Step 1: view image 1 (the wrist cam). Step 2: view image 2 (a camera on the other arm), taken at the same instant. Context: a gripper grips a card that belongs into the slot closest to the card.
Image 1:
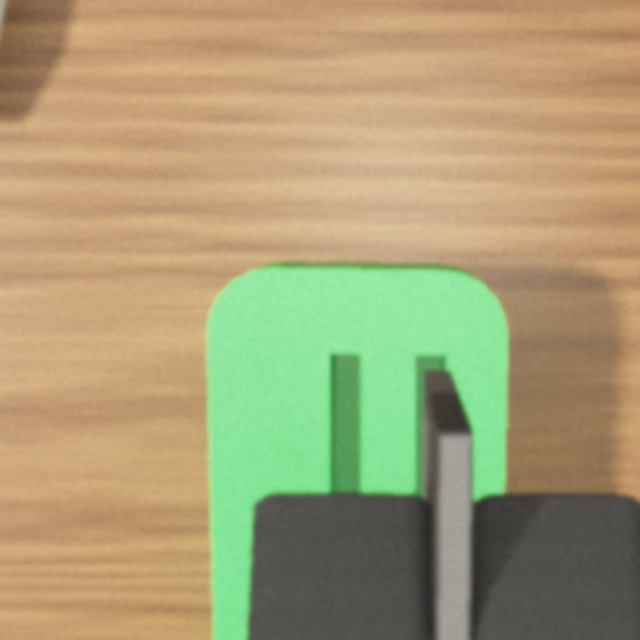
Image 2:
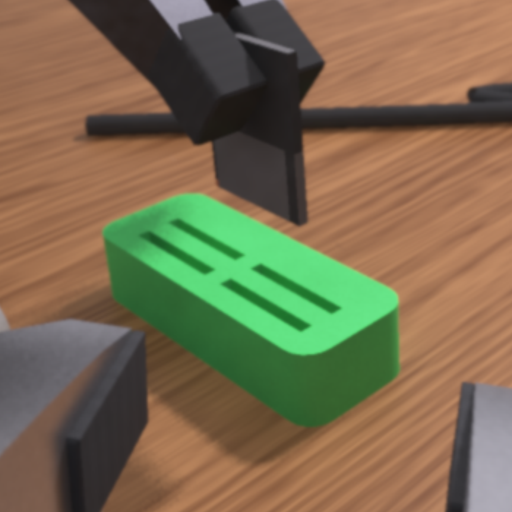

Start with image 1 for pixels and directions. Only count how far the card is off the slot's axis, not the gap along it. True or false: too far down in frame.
False
